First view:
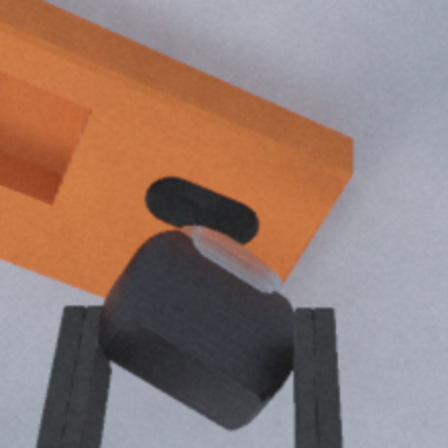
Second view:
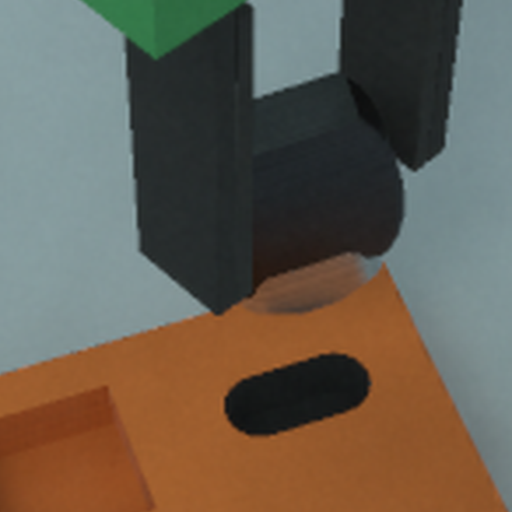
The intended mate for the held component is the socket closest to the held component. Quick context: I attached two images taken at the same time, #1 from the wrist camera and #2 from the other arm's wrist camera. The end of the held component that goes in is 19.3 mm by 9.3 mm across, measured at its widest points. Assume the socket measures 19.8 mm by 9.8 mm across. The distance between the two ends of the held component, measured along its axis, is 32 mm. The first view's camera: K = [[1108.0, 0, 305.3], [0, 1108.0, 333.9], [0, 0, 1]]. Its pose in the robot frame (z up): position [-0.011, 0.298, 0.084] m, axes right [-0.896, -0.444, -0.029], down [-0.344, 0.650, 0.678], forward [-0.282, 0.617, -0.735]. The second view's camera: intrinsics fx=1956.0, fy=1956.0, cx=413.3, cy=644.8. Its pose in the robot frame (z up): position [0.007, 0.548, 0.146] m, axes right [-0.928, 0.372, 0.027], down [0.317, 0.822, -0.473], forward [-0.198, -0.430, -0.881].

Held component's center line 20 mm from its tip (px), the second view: (284, 193)
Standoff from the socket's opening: 13 mm
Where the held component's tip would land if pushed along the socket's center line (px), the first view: (238, 203)
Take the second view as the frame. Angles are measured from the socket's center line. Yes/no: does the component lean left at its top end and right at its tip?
yes
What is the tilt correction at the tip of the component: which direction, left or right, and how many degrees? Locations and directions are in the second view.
Left, 10°
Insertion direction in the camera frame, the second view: [-0.03, 0.47, 0.88]
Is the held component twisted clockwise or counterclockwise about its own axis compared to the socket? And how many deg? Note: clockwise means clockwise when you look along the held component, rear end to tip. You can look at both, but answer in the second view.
6 degrees clockwise
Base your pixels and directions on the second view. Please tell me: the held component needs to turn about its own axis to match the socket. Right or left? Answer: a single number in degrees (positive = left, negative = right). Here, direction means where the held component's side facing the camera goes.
-6
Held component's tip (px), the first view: (232, 252)
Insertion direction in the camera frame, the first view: [0.03, -0.68, 0.73]
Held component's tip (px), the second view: (316, 296)
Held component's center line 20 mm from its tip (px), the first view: (203, 326)
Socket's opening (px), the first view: (202, 212)
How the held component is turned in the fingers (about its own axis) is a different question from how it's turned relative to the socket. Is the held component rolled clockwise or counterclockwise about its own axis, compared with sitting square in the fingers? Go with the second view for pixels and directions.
Clockwise
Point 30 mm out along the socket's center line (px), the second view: (291, 244)
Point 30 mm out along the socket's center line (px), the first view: (182, 335)
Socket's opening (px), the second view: (297, 394)
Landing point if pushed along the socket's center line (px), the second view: (318, 357)
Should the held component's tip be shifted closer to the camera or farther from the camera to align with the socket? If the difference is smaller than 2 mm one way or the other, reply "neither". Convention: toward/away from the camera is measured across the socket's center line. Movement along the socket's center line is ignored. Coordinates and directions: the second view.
Closer
